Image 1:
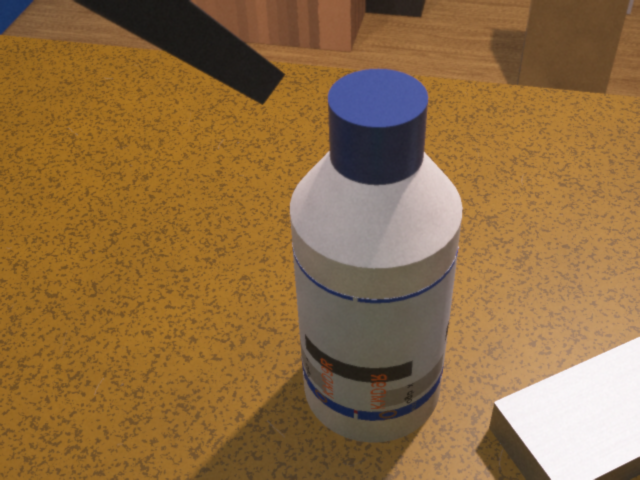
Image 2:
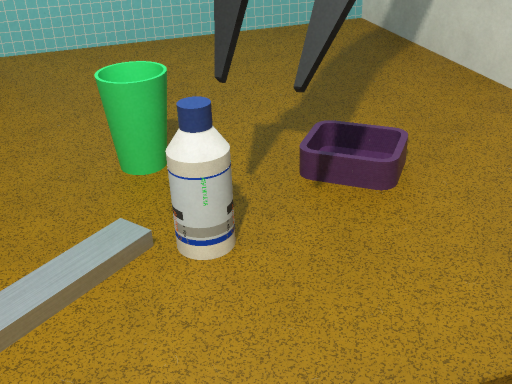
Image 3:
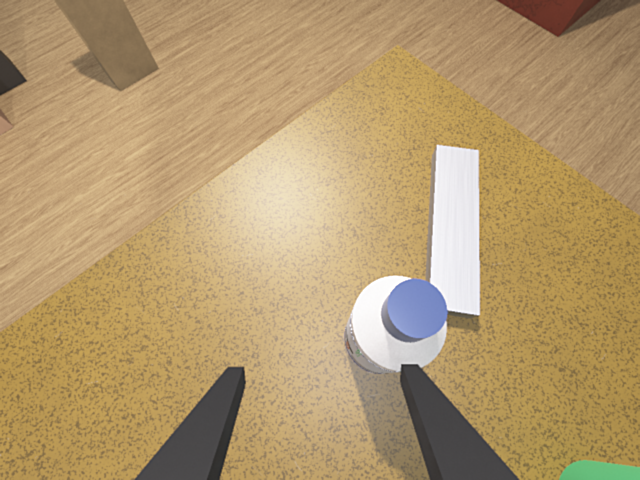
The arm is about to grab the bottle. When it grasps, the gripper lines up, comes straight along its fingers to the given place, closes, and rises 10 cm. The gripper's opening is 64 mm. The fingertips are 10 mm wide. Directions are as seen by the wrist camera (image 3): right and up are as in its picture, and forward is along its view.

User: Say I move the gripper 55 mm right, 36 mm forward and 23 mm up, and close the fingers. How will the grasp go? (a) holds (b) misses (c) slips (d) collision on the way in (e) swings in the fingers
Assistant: a

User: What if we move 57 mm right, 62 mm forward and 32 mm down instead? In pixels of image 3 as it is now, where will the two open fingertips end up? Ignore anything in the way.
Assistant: (363, 387) and (471, 385)

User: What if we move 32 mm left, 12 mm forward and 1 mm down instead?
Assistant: (178, 367) and (321, 365)

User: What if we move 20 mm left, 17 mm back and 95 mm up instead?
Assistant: (179, 129) and (356, 127)

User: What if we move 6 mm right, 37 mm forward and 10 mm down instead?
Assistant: (272, 367) and (395, 365)

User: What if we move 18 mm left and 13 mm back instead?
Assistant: (188, 388) and (359, 385)

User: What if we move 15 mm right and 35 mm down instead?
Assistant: (280, 459) and (436, 457)

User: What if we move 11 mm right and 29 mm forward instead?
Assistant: (279, 351) and (408, 349)

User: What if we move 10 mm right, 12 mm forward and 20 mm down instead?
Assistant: (273, 409) and (416, 407)
